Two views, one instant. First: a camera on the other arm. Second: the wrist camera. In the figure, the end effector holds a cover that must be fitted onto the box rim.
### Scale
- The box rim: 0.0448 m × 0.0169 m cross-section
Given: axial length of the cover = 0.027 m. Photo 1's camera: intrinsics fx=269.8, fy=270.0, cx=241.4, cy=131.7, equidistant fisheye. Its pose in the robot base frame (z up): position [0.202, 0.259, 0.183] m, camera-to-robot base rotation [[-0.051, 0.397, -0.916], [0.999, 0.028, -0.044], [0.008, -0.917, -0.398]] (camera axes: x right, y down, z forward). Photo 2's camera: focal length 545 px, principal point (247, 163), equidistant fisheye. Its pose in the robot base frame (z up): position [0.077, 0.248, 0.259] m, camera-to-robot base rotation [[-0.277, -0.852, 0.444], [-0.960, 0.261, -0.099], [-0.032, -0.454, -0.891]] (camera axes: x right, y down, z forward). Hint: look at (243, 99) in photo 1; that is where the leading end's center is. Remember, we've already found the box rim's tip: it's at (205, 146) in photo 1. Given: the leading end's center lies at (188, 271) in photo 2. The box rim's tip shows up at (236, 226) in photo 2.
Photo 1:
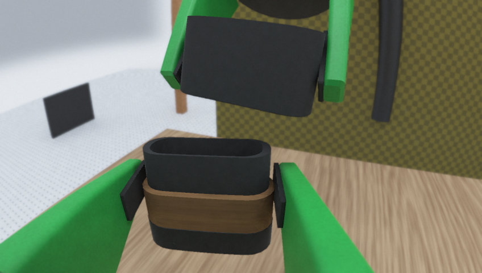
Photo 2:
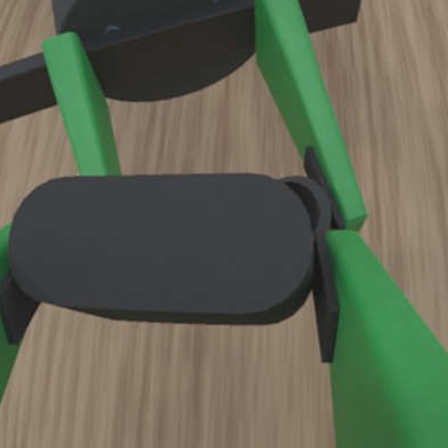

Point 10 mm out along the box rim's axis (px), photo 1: (204, 118)
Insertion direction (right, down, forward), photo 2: [0.01, 0.39, 0.92]
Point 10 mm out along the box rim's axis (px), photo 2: (235, 213)
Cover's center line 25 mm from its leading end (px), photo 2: (151, 244)
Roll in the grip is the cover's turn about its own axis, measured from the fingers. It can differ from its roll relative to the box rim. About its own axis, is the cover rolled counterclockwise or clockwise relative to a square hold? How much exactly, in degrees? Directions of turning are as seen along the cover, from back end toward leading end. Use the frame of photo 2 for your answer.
0 deg
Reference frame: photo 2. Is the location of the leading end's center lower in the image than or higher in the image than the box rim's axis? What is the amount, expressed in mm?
Lower, 13.5 mm
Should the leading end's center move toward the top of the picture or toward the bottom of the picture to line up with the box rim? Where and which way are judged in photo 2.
Up
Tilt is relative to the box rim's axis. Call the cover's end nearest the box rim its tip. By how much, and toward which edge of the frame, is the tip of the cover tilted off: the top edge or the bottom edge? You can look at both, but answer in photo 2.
2° toward the top edge
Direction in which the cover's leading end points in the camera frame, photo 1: [-0.13, 0.93, 0.33]
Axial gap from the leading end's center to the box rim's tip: 14.3 mm
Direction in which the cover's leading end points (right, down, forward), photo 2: [0.13, 0.35, 0.93]
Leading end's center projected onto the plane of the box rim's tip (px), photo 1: (242, 136)
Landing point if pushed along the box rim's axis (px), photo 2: (195, 283)
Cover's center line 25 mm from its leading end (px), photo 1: (253, 29)
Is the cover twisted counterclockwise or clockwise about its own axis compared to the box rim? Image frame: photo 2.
Clockwise
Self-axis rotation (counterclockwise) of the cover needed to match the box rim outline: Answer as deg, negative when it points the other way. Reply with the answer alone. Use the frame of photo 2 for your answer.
18
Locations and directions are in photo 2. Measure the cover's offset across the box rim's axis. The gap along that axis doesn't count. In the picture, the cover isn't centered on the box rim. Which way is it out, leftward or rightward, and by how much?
Leftward, 9.0 mm
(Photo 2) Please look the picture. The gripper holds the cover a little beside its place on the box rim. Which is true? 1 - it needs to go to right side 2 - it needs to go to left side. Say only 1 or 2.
1
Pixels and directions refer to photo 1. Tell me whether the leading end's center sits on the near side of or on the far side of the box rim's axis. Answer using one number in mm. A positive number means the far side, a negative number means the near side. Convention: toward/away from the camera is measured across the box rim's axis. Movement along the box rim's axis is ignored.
8.9
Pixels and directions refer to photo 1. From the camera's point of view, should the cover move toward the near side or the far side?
Toward the near side.
